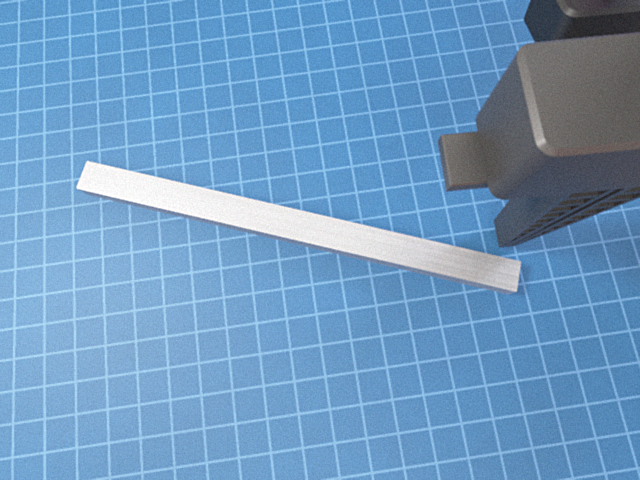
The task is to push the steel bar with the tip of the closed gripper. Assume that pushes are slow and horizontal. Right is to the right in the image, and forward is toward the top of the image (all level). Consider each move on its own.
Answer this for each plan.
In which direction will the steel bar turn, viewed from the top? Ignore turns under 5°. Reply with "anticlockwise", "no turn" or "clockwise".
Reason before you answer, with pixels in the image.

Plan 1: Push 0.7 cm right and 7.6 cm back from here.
Center of mass: (293, 226)
Path: (504, 233) to (531, 366)
Looking along the push, its line passes 12.5 cm left of the center of mass.
Pushing on the left turns it clockwise.
Answer: clockwise

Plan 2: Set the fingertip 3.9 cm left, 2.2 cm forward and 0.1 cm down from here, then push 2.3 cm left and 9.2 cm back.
Center of mass: (293, 226)
Path: (435, 198) to (405, 353)
Looking along the push, its line passes 7.9 cm left of the center of mass.
Pushing on the left turns it clockwise.
Answer: clockwise

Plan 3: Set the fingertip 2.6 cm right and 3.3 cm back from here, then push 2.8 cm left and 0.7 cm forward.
Center of mass: (293, 226)
Path: (555, 288) to (505, 276)
The line of the push goes through the center of mass.
That leaves almost no lever to turn it.
Answer: no turn

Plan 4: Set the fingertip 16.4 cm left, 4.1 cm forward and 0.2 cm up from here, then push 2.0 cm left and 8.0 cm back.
Center of mass: (293, 226)
Path: (232, 169) to (192, 300)
Looking along the push, its line passes 4.6 cm right of the center of mass.
Pushing on the right turns it counterclockwise.
Answer: anticlockwise

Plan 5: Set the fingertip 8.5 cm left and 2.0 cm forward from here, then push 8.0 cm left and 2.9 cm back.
Center of mass: (293, 226)
Path: (361, 202) to (227, 249)
Looking along the push, its line passes 0.1 cm right of the center of mass.
That leaves almost no lever to turn it.
Answer: no turn

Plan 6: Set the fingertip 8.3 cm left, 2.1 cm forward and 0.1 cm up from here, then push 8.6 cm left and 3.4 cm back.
Center of mass: (293, 226)
Path: (364, 199) to (221, 255)
The line of the push goes through the center of mass.
That leaves almost no lever to turn it.
Answer: no turn
